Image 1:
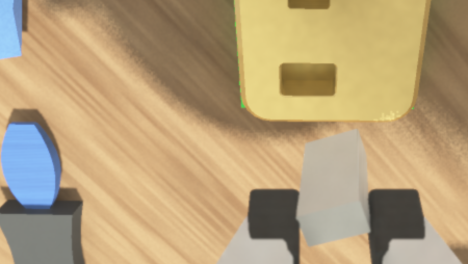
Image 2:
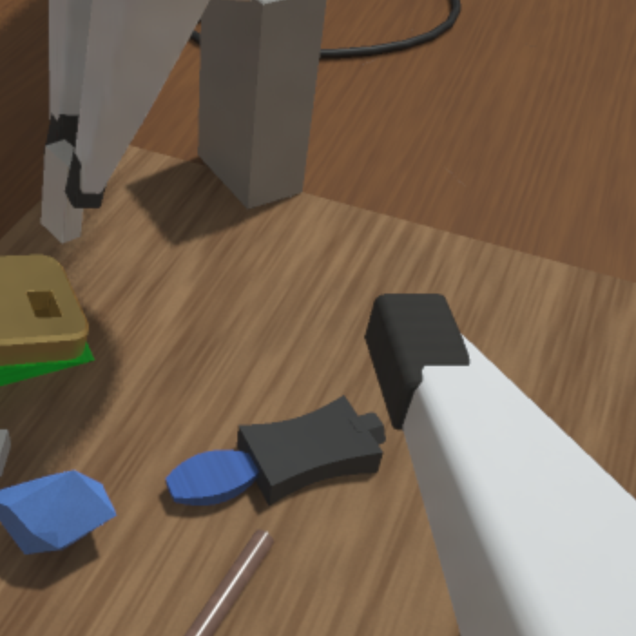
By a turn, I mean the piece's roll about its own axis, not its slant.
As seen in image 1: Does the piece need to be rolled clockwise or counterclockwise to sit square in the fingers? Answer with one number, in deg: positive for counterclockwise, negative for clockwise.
-19
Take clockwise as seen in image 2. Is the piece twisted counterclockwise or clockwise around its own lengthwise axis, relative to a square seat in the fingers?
counterclockwise
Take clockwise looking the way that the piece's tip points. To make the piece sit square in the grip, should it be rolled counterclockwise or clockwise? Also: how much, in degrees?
19 degrees clockwise
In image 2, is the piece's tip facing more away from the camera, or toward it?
away
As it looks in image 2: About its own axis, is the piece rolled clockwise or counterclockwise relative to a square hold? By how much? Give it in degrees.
19 degrees counterclockwise
